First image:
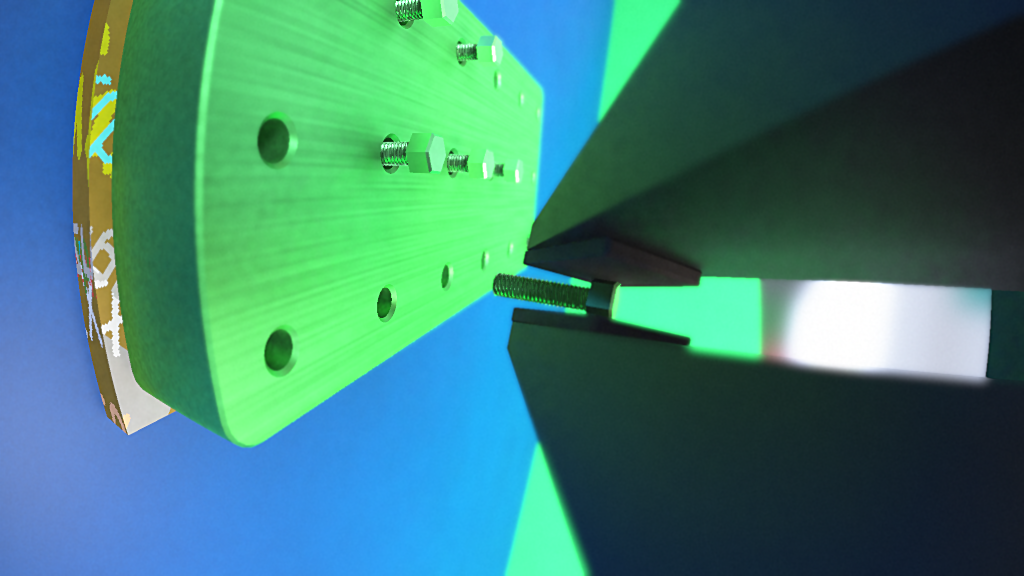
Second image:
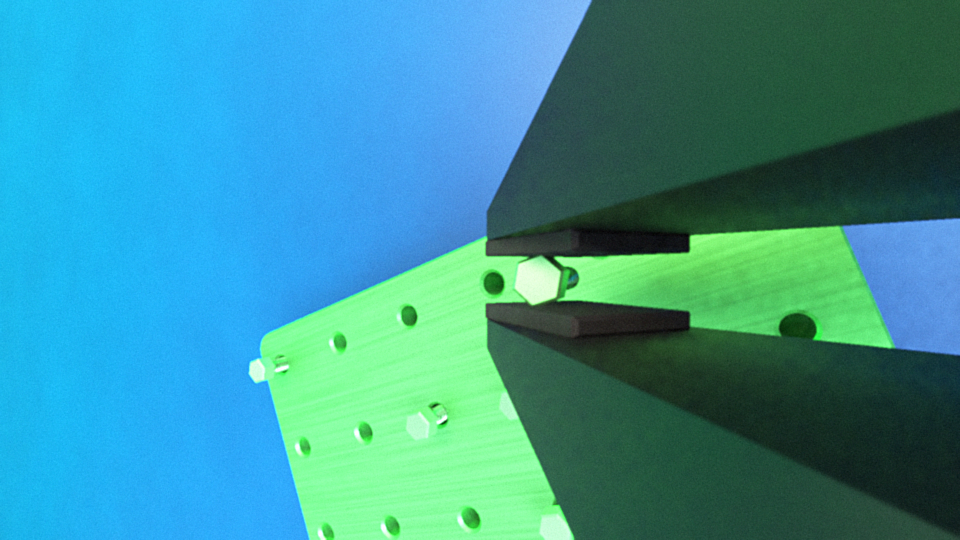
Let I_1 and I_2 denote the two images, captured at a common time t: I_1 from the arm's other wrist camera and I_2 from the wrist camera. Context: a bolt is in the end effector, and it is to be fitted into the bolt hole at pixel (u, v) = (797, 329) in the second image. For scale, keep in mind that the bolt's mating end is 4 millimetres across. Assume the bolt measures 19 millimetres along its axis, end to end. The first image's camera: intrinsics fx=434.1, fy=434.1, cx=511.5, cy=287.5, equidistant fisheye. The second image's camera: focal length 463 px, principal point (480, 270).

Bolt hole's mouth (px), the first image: (278, 140)
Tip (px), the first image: (496, 283)
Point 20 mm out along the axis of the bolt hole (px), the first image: (431, 132)
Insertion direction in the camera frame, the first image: [-0.96, -0.13, 0.25]
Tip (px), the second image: (568, 277)
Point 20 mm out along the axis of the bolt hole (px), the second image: (815, 354)
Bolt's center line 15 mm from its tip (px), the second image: (545, 279)
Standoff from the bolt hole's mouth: 18.8 mm
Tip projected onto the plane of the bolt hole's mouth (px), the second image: (597, 272)
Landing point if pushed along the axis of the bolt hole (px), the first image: (394, 270)

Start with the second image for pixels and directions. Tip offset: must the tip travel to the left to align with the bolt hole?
No

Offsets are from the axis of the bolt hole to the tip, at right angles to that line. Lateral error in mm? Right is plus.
-33.4 mm

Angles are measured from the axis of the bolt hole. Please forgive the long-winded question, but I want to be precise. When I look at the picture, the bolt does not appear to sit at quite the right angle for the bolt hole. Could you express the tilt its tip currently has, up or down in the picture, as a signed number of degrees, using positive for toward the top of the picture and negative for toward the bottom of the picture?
-3°

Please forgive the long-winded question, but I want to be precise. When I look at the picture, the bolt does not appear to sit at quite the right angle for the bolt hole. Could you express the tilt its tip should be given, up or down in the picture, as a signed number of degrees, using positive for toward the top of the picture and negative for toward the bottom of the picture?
+3°

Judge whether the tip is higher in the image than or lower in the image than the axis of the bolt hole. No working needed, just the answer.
Higher

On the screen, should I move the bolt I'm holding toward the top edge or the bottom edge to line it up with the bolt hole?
bottom

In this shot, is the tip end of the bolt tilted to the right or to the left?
It's tilted to the left.

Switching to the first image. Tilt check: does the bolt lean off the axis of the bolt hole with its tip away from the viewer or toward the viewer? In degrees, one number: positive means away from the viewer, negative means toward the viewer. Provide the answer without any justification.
7

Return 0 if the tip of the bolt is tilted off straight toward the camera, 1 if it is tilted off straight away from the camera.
1
